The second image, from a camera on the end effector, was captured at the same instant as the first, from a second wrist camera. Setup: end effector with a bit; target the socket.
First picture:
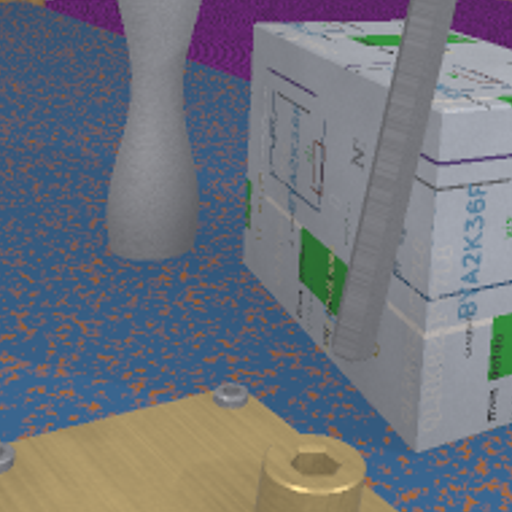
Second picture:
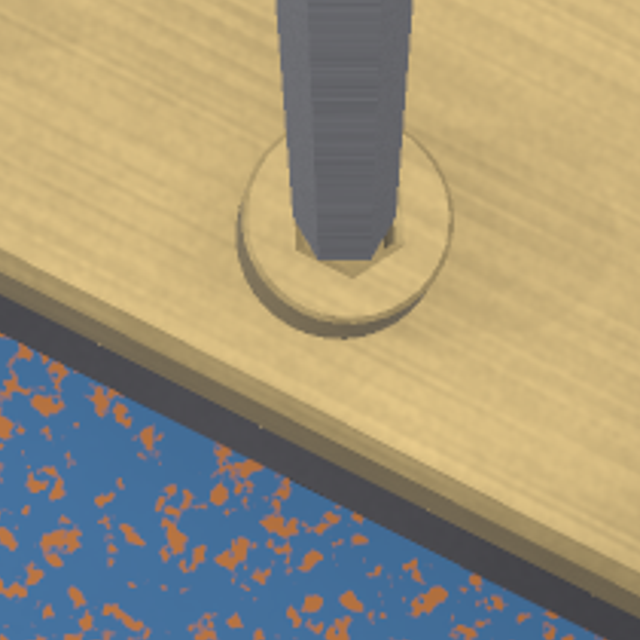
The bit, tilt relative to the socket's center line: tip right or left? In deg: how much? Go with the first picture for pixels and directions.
Left, 4 degrees
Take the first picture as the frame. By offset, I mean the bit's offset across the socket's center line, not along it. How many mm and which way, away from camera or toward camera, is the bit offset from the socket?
2.1 mm away from the camera.
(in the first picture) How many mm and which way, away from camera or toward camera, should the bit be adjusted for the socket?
2.1 mm toward the camera.
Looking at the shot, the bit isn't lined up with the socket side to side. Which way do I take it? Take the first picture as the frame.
Left
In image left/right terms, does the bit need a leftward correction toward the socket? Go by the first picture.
Yes
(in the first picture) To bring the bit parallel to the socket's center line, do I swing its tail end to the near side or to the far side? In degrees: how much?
Far side, 4 degrees
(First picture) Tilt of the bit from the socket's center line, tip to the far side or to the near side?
Far side
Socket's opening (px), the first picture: [315, 460]
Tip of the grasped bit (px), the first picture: [350, 351]
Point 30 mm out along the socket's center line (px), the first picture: [348, 255]
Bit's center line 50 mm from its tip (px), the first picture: [430, 13]
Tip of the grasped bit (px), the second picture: [344, 218]
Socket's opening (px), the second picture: [348, 216]
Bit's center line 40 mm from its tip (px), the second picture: [344, 44]
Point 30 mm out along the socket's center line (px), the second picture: [392, 127]
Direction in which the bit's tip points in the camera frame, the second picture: [0.00, 0.19, 0.98]
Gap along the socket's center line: 15.5 mm
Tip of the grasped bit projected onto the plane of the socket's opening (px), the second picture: [325, 257]
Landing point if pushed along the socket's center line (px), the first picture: [334, 454]
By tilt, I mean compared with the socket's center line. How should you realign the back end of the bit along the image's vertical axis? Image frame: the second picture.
Tilt it down
